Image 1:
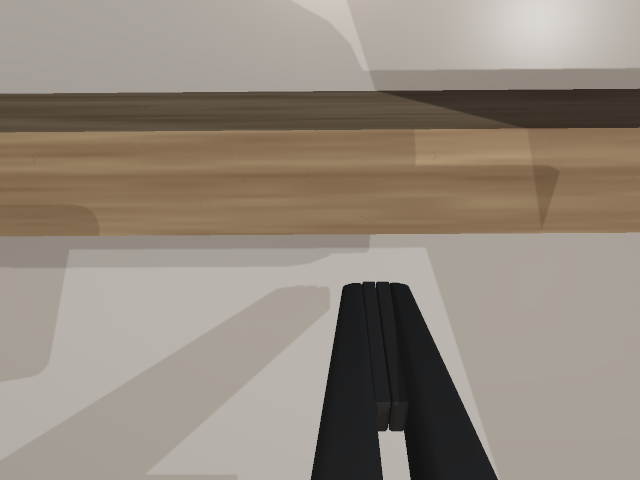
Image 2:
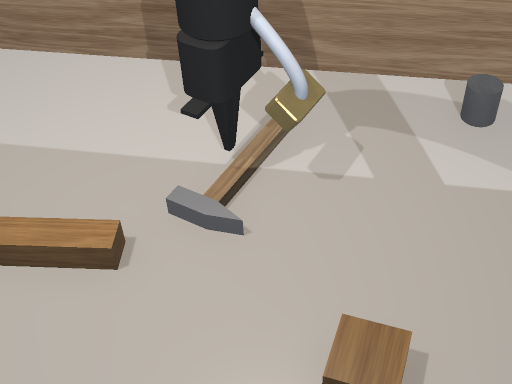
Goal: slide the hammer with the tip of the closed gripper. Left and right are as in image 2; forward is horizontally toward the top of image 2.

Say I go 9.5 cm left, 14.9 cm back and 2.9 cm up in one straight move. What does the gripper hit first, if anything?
Nothing
